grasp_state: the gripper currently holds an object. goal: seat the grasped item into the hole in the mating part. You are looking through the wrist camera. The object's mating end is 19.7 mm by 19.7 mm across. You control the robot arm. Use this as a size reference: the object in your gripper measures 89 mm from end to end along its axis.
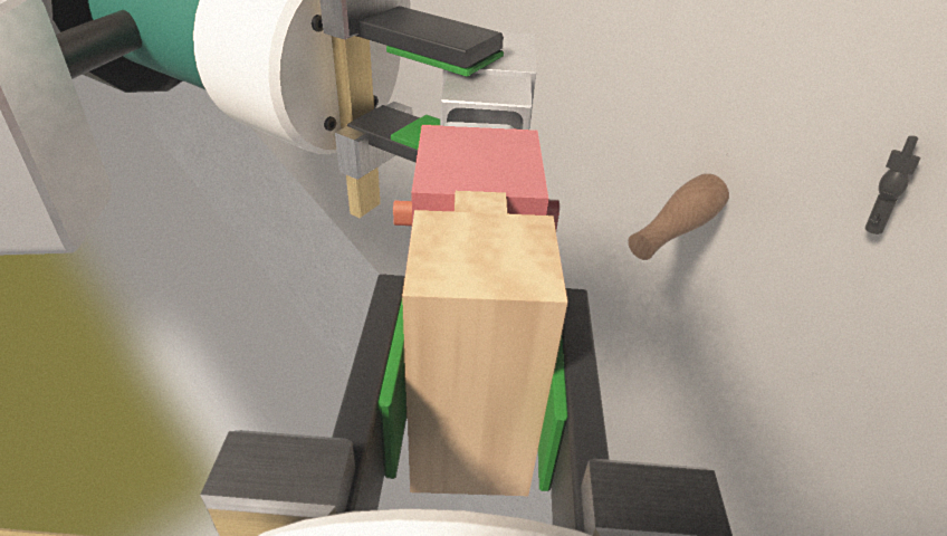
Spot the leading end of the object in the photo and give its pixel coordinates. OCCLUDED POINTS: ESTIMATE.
[476, 146]

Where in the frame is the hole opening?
[483, 144]

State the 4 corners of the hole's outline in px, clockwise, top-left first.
[447, 106], [524, 112], [517, 179], [445, 174]

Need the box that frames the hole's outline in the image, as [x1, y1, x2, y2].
[445, 106, 524, 179]

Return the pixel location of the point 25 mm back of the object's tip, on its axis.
[476, 196]

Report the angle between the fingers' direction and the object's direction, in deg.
3°

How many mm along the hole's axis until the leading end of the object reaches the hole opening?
2.5 mm

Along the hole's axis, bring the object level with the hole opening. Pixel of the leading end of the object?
[477, 142]

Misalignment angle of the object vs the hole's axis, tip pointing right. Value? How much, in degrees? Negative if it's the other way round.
-3

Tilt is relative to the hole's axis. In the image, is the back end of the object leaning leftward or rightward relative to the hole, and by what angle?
Rightward, 3°

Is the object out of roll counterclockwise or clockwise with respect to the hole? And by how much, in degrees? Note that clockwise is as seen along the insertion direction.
0°

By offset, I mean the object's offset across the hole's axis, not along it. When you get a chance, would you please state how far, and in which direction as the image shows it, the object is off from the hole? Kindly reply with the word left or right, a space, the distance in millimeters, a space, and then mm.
left 1.8 mm

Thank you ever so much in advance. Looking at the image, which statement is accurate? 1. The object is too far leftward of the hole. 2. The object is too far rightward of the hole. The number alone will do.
1
